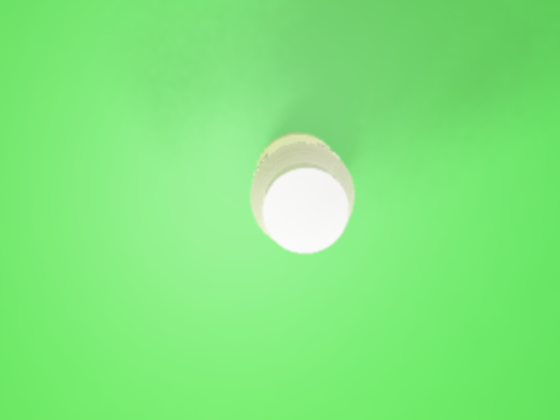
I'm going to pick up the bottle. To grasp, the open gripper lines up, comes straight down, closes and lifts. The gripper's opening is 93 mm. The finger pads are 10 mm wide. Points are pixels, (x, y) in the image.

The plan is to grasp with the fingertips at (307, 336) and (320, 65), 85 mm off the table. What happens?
It's held firmly, and lifts cleanly.
